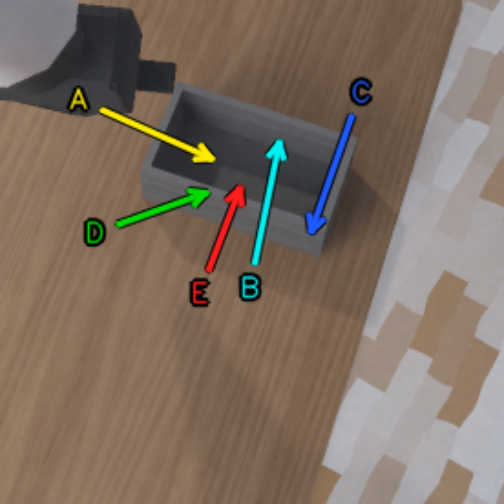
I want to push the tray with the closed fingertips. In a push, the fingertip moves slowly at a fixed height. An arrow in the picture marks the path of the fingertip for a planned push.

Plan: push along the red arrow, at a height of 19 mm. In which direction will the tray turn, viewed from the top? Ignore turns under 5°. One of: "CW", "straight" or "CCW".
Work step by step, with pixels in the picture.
The push goes from (208, 269) to (240, 188).
In the picture, it goes mostly up.
The center of mass is at (248, 171). Projected to the push's height, it's at (248, 166).
The push's line passes through the center of mass.
Pushing up, through the center of mass, slides it with almost no turn.
Answer: straight
